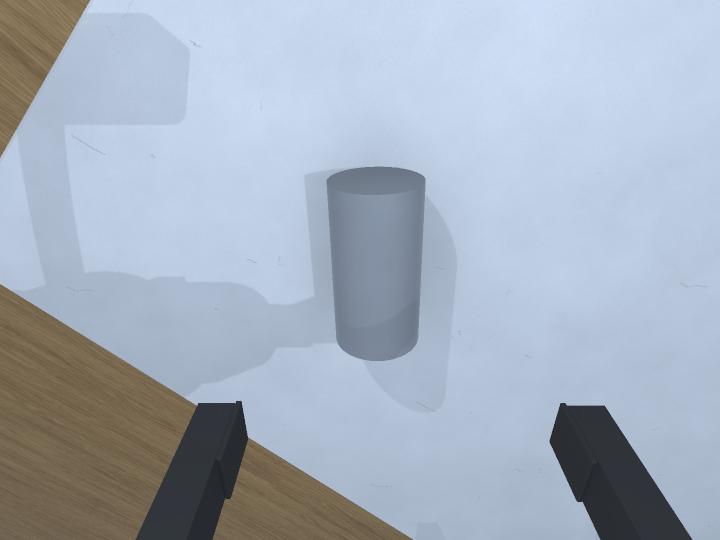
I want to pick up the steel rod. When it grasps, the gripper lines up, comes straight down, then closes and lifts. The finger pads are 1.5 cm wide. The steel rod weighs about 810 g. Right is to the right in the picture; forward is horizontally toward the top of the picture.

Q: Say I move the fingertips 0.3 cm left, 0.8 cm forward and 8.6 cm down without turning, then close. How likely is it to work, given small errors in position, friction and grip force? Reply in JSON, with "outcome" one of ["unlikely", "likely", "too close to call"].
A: {"outcome": "too close to call"}

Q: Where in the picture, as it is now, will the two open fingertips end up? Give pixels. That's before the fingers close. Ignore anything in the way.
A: [283, 259] and [478, 260]

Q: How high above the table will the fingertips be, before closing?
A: 2.2 cm

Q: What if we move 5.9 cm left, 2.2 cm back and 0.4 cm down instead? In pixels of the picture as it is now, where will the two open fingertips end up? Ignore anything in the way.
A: [73, 457] and [348, 459]

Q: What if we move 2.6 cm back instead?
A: [255, 478] and [536, 481]
